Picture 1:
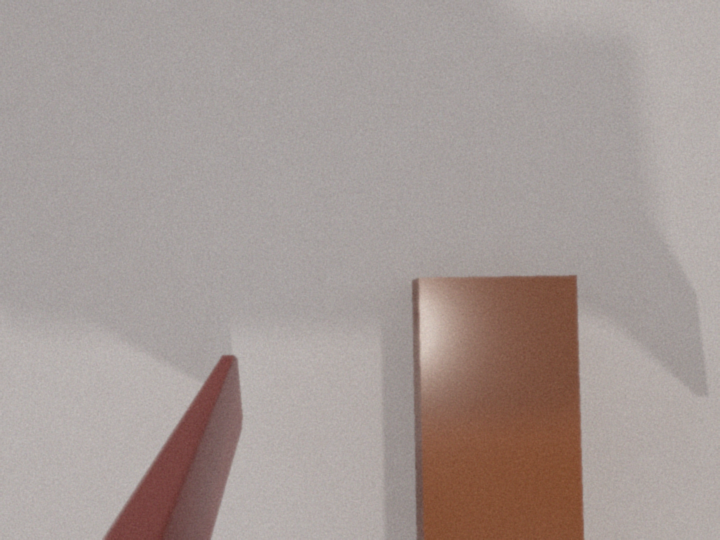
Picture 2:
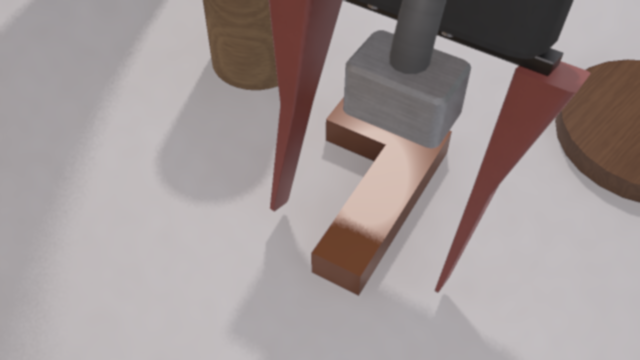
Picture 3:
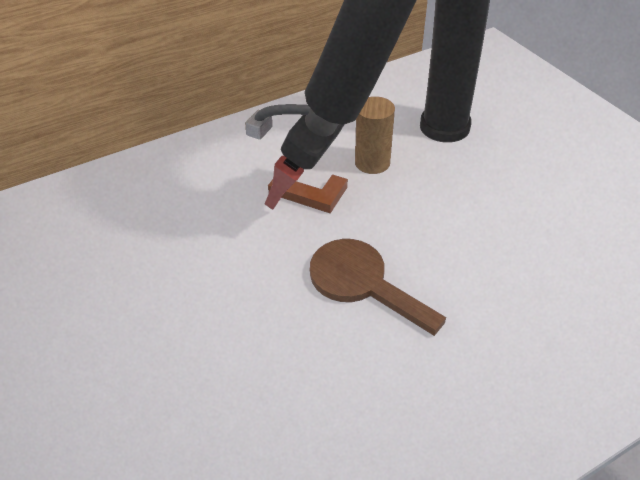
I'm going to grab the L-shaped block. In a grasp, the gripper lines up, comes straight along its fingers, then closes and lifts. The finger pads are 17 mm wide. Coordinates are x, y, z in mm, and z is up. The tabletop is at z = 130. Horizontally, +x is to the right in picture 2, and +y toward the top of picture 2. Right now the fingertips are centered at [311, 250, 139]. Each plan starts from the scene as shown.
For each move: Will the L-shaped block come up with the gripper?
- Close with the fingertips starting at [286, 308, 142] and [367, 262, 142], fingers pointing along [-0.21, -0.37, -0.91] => Yes
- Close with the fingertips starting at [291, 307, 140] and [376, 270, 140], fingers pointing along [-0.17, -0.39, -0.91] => Yes
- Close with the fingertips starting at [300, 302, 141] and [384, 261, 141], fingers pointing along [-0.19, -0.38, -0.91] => Yes
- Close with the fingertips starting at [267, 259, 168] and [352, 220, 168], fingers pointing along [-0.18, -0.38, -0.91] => No
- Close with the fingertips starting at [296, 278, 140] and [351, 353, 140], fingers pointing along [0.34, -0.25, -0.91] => Yes
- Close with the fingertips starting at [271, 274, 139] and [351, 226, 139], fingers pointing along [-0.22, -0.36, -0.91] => Yes
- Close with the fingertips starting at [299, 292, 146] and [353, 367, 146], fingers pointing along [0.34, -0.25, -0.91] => Yes
